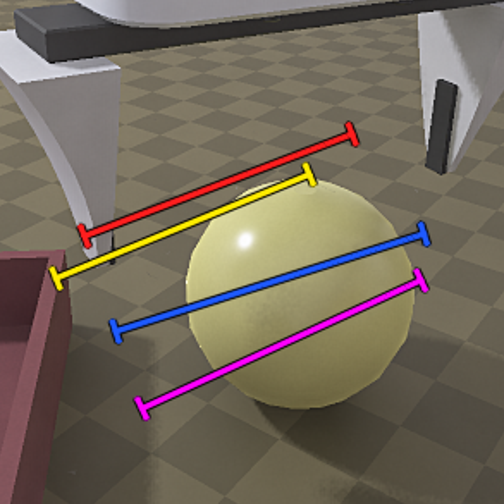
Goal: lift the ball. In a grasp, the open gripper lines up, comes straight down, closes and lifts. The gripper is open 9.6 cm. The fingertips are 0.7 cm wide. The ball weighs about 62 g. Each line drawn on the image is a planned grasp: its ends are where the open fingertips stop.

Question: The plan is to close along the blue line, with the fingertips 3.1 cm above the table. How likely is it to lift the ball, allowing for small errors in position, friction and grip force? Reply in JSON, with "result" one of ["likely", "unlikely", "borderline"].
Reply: {"result": "likely"}
